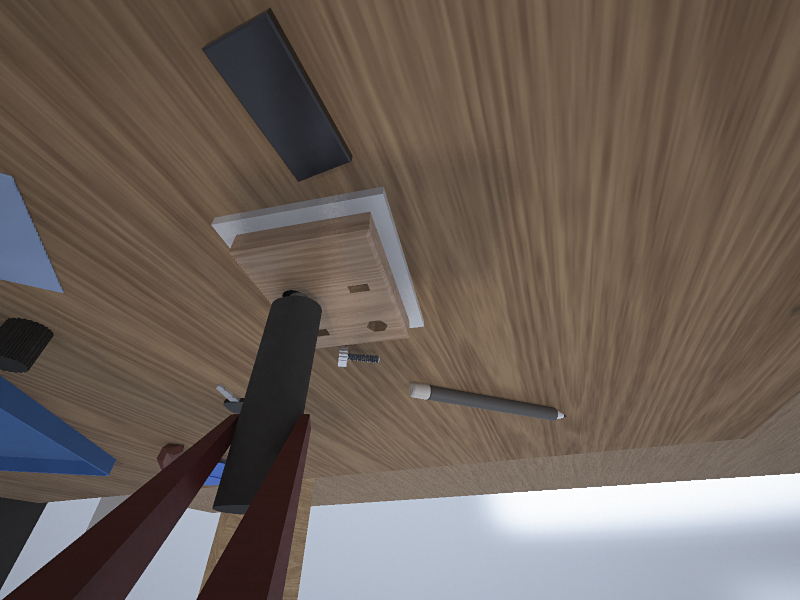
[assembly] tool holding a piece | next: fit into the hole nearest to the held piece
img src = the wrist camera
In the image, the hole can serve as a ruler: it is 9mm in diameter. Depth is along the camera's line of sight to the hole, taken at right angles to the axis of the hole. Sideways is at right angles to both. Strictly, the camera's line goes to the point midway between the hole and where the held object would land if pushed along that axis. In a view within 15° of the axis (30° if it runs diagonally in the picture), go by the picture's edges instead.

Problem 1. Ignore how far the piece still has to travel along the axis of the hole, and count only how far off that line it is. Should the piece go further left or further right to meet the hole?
left
